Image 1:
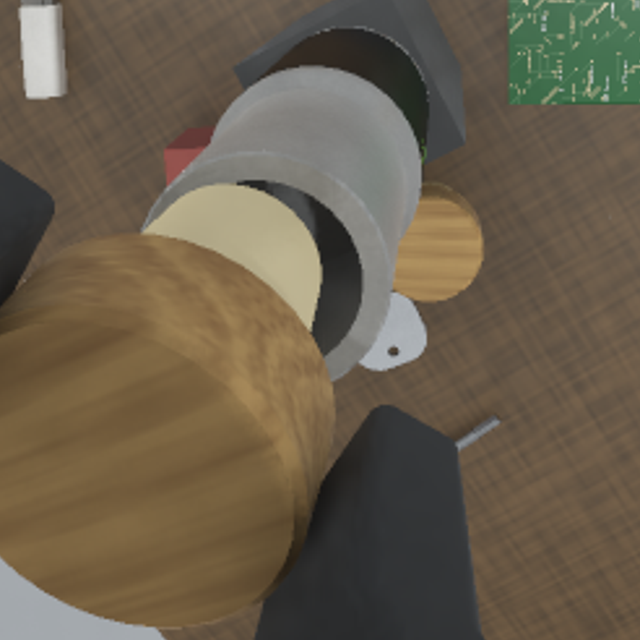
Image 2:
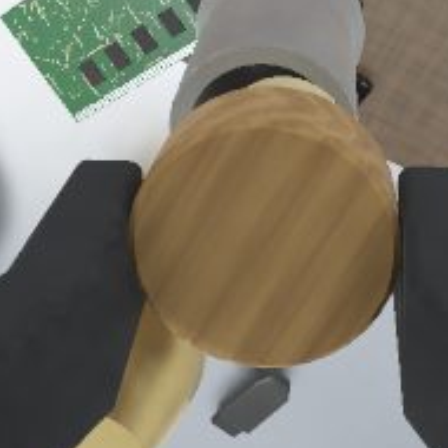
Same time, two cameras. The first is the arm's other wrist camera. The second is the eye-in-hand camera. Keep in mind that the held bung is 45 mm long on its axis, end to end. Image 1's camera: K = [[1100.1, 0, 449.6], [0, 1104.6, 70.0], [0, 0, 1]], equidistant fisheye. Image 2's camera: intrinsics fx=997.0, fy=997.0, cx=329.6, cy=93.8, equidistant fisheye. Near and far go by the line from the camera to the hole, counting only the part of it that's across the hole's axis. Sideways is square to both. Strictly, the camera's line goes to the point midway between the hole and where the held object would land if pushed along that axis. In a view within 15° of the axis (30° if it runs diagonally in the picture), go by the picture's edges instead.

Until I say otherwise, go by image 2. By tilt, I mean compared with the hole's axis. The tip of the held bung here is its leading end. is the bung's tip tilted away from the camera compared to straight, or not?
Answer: yes
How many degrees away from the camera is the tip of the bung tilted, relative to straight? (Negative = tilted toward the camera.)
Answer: 7°
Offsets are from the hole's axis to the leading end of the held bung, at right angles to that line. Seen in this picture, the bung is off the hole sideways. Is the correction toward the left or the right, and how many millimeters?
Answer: Toward the left, 4 mm
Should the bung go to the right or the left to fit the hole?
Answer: It should go to the left.
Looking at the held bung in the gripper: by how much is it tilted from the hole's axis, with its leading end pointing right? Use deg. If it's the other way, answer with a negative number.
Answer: 1
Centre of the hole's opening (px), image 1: [261, 279]
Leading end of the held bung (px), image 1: [234, 266]
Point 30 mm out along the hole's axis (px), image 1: [210, 382]
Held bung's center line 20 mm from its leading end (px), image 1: [188, 347]
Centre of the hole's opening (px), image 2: [262, 133]
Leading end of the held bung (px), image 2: [283, 138]
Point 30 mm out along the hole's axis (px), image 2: [248, 224]
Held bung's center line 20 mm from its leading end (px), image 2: [276, 181]
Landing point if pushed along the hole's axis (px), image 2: [284, 135]
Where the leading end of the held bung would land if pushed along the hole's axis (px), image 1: [236, 263]
